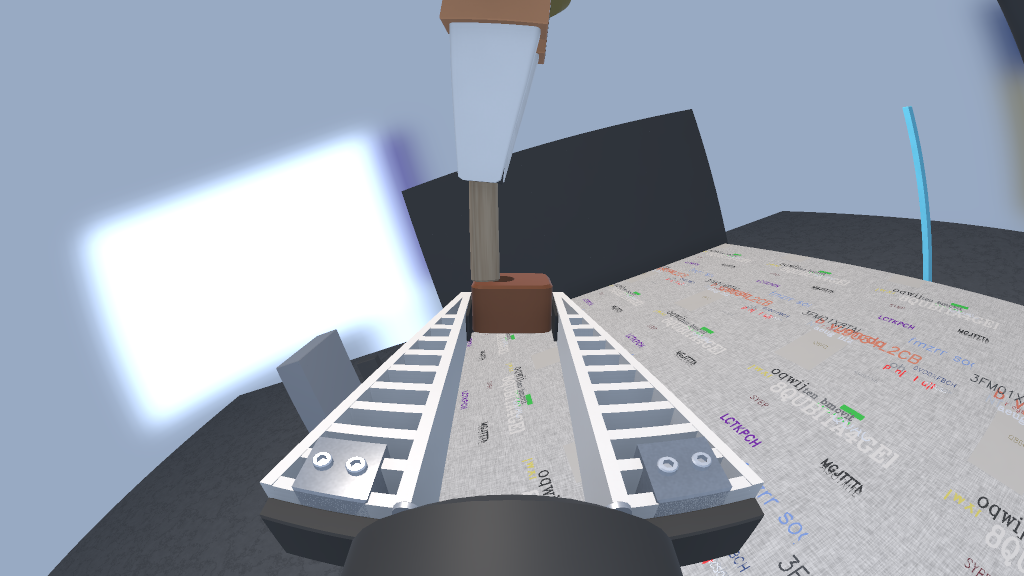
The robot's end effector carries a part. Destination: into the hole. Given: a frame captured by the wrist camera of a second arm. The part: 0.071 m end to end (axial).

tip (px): (485,280)
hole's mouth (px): (500,278)
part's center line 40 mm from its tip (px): (483,187)
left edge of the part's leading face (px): (472,281)
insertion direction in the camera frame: [0.00, 0.97, 0.24]

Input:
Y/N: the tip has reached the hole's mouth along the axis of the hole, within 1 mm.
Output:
yes
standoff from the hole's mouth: 0.9 mm
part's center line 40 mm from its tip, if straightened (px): (484,186)
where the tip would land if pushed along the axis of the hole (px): (485,282)

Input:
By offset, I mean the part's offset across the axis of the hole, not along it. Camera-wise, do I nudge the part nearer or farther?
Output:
farther

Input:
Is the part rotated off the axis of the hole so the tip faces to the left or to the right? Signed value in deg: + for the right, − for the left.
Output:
+1

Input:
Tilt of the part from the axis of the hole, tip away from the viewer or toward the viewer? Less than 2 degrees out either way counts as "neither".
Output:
toward

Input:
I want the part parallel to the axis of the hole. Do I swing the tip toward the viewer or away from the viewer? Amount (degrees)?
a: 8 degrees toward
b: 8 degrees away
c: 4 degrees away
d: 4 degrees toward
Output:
b
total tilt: 8 degrees
